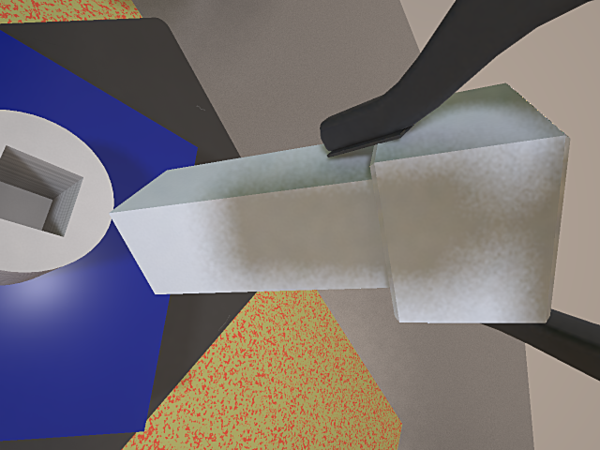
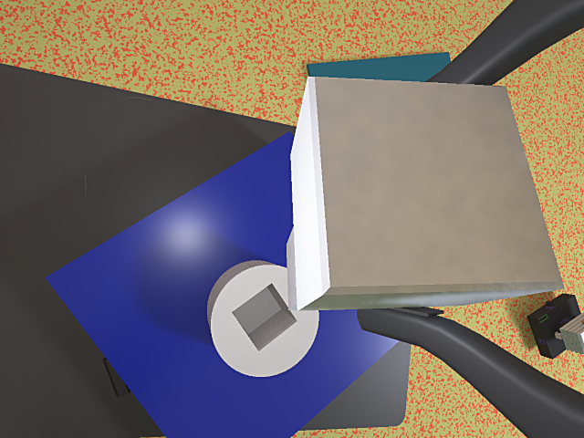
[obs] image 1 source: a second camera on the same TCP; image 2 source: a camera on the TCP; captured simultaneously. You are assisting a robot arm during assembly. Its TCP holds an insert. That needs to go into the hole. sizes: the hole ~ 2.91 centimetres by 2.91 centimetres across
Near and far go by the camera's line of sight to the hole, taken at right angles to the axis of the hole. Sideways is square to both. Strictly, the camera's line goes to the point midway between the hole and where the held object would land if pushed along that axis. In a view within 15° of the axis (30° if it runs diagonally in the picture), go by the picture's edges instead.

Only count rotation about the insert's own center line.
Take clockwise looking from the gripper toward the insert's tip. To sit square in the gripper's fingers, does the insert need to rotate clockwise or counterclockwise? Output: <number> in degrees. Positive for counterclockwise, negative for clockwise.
-1
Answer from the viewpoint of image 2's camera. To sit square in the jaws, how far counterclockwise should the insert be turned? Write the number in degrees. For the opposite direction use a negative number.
-1
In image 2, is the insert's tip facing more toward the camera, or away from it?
away
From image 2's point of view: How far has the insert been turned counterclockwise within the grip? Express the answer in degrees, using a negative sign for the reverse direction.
1
